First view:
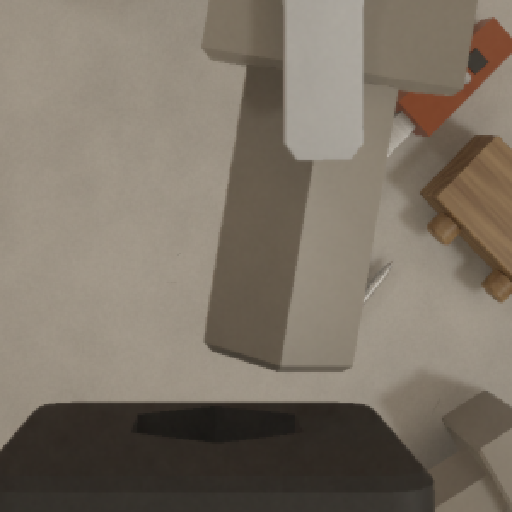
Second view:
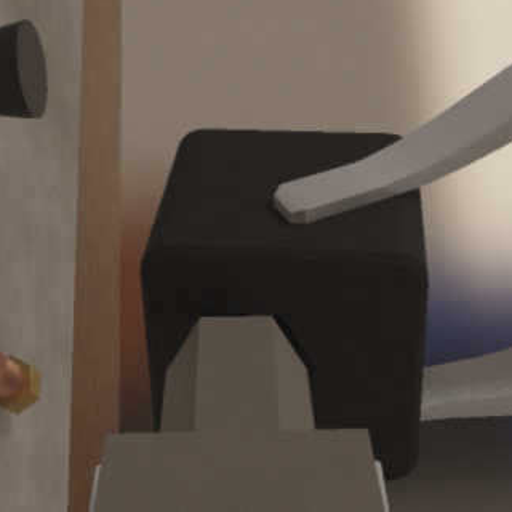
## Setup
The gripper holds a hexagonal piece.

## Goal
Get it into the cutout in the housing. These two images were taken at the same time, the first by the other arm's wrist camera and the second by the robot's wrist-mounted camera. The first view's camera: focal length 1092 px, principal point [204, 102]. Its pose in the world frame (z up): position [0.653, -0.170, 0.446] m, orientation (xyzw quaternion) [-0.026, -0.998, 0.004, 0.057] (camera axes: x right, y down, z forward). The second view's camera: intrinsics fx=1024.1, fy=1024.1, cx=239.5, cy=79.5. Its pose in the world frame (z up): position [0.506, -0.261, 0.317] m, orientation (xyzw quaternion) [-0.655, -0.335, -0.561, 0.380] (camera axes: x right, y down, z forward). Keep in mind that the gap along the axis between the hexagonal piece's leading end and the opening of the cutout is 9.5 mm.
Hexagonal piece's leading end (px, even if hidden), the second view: [236, 366]
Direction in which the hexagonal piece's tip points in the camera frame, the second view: [-0.01, -0.29, 0.96]

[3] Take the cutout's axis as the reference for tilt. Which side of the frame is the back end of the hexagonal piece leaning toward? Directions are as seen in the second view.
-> Right

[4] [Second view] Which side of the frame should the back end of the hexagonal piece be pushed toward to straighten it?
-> Left
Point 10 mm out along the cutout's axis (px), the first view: [216, 348]
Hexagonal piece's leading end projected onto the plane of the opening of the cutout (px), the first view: [275, 423]
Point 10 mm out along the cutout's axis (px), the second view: [237, 405]

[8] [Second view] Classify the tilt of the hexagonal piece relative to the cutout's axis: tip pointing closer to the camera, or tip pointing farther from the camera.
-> Farther

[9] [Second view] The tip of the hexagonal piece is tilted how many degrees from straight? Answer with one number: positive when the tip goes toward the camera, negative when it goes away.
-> -10.1°

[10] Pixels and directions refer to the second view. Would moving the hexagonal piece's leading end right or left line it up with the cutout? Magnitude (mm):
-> 1.1 mm right

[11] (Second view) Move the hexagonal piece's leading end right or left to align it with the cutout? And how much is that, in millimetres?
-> 1.1 mm right

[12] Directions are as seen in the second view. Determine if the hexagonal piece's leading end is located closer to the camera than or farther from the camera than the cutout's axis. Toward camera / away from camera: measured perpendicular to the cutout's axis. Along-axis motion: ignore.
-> Closer

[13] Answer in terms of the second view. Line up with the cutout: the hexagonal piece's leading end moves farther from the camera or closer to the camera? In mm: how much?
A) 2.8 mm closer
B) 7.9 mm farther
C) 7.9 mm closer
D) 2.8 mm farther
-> B
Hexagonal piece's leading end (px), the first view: [274, 352]
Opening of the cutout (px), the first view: [216, 423]
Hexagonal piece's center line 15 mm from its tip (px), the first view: [292, 244]
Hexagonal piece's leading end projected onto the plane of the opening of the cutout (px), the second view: [242, 328]
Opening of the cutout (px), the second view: [243, 364]
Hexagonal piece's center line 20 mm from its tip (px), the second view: [237, 443]
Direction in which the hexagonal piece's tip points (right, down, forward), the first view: [-0.16, 0.99, 0.03]
